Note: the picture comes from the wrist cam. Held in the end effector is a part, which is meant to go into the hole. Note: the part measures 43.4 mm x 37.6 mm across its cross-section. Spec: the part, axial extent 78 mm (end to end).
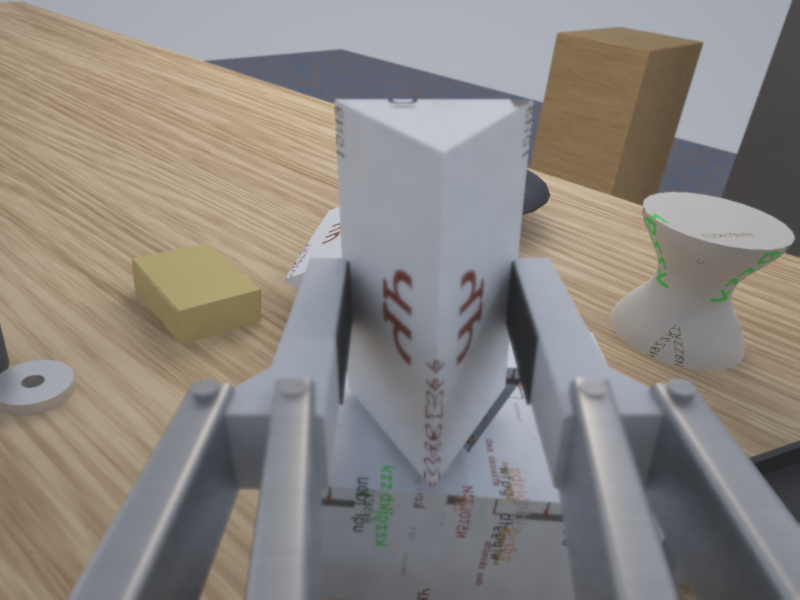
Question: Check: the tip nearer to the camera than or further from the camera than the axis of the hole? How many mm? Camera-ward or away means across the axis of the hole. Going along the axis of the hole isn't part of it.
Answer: nearer, 18.3 mm
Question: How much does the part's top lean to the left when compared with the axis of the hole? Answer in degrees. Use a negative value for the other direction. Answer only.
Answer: 5
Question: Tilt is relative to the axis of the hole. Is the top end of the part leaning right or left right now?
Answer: Left
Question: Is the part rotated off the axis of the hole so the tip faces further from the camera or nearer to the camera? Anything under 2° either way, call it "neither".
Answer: neither
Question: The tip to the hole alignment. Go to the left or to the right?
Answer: right
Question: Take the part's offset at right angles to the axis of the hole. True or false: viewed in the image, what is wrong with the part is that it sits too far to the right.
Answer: False
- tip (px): [428, 416]
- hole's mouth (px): [460, 389]
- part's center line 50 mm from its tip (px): [433, 242]
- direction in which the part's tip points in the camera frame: [0.00, 0.87, 0.50]
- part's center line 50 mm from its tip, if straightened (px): [454, 242]
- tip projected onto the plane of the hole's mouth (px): [426, 426]
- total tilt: 6°
